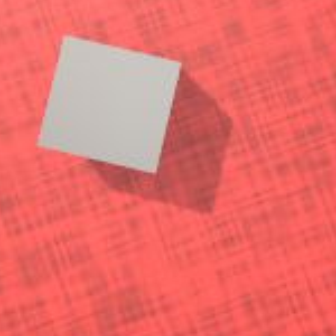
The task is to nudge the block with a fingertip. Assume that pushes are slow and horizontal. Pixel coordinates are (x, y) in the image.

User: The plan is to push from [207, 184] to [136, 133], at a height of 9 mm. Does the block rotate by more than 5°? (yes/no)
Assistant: yes
